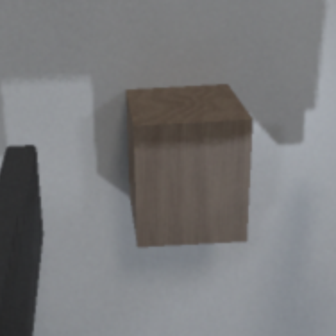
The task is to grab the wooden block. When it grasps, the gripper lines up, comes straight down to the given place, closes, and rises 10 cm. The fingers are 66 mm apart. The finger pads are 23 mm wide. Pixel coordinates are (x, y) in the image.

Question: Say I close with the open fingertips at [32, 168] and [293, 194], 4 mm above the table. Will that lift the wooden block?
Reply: Yes.
